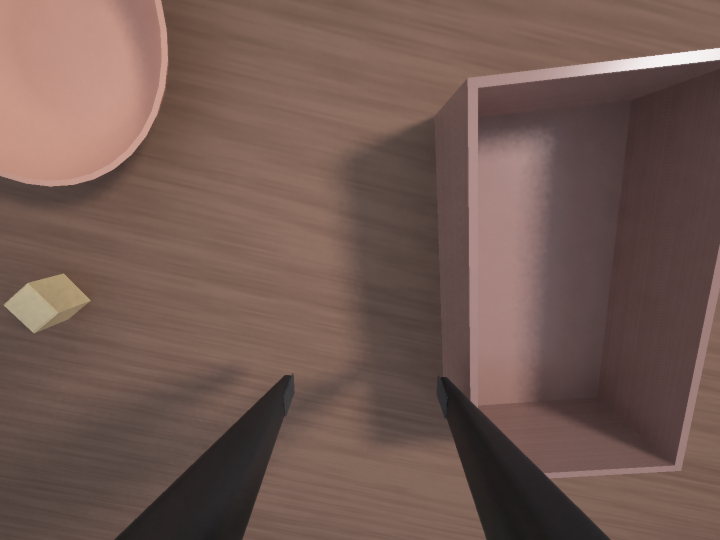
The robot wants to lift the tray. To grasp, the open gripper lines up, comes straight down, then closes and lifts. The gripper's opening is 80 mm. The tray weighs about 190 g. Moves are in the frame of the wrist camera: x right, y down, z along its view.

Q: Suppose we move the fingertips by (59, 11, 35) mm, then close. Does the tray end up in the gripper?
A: Yes
